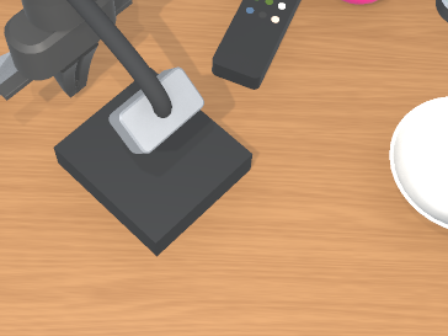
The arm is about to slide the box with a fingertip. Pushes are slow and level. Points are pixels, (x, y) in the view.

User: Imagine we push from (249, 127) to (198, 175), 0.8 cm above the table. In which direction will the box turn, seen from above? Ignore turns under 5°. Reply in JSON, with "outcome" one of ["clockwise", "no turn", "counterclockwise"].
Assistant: {"outcome": "clockwise"}
